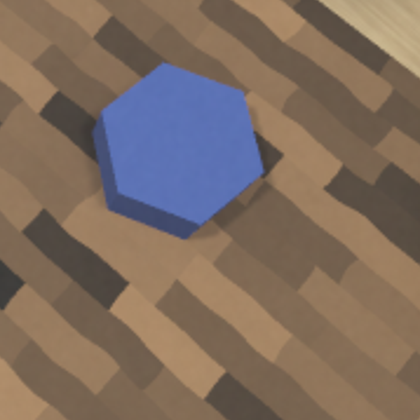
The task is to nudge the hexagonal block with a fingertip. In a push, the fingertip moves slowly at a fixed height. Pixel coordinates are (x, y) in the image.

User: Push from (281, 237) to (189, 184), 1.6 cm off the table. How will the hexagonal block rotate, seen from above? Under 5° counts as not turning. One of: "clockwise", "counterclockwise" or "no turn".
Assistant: clockwise
